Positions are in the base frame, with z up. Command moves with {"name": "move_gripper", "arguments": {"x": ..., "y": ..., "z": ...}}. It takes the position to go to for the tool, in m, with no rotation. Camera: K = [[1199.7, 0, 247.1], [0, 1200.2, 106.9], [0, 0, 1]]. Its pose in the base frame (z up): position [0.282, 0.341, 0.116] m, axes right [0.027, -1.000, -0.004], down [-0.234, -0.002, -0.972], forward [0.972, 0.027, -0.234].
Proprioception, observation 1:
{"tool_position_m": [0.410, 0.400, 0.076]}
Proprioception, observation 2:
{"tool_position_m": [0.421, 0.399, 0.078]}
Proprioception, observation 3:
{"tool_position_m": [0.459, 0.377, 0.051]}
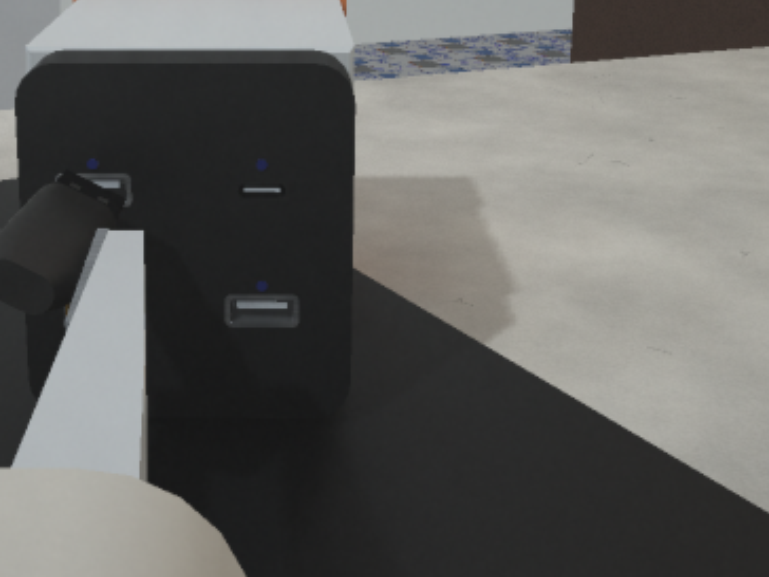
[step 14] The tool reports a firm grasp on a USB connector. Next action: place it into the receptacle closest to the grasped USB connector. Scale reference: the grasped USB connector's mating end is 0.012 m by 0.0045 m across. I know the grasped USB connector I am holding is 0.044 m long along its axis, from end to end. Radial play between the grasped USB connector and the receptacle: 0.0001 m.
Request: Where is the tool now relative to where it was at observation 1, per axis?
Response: [0.049, -0.023, -0.025]

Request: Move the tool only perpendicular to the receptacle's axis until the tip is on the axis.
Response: {"name": "move_gripper", "arguments": {"x": 0.459, "y": 0.378, "z": 0.048}}

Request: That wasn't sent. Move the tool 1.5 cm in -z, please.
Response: {"name": "move_gripper", "arguments": {"x": 0.459, "y": 0.377, "z": 0.036}}
